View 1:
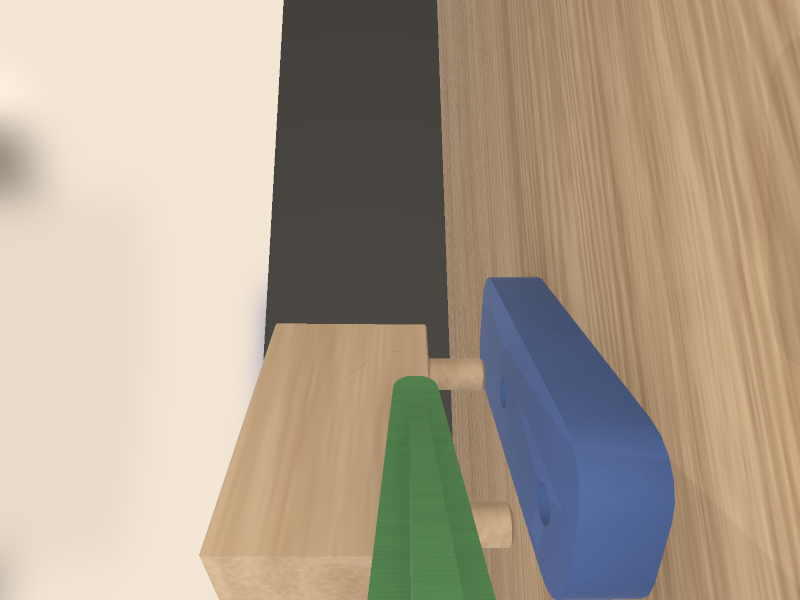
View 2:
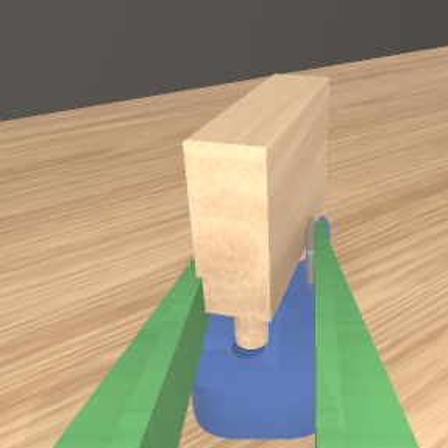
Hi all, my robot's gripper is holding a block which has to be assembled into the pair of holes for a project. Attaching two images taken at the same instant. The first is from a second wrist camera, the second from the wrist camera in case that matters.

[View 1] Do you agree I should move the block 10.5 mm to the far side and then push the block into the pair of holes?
Not yet. Turn the block 13 degrees counterclockwise, as seen from its back end. Then make that move, and slide it straight in.

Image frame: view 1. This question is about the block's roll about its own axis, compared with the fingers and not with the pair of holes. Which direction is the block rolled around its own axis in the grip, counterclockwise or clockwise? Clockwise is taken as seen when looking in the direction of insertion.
clockwise

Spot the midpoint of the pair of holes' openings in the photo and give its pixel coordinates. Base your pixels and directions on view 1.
x=520, y=439

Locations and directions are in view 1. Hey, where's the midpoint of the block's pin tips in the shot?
x=494, y=438

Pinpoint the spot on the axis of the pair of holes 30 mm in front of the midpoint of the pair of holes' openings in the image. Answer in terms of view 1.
x=399, y=441

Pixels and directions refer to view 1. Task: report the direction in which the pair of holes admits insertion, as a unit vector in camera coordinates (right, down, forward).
[1.00, -0.01, 0.03]

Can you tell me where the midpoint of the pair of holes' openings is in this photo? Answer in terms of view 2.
x=255, y=300

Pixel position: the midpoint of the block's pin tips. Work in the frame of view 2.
x=275, y=293

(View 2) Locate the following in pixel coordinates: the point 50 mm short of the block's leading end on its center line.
x=271, y=122

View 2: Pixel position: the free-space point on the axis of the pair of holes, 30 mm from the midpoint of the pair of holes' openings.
x=249, y=213

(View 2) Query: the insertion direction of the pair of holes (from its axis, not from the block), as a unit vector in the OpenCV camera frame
[0.00, 0.88, 0.47]

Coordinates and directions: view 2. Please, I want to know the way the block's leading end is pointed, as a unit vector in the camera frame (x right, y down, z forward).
[-0.01, 0.89, 0.46]

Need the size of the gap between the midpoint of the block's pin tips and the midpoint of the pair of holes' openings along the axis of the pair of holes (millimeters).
8.4 mm

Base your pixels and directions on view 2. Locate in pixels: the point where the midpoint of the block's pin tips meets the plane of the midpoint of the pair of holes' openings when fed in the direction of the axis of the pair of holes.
x=276, y=317

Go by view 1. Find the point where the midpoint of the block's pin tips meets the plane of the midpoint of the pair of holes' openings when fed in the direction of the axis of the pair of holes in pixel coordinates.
x=531, y=437

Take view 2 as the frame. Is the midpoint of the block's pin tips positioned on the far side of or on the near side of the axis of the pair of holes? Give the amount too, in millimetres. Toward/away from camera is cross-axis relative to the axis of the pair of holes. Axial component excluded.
near side, 8.7 mm

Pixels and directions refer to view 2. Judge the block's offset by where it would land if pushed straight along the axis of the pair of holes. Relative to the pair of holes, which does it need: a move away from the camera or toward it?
away
